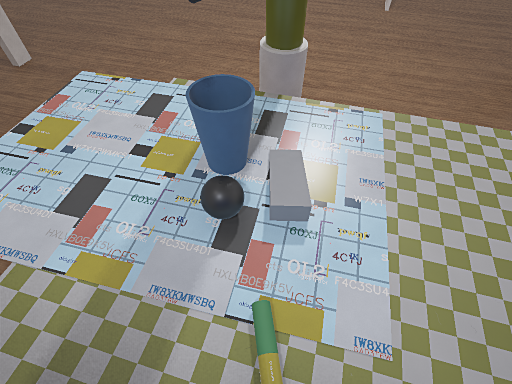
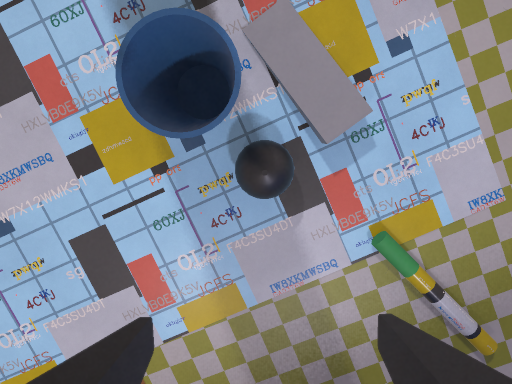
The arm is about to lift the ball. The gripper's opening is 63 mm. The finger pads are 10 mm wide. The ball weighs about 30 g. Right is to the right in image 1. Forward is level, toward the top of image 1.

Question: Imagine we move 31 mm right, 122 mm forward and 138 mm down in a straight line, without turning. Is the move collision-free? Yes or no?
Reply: No
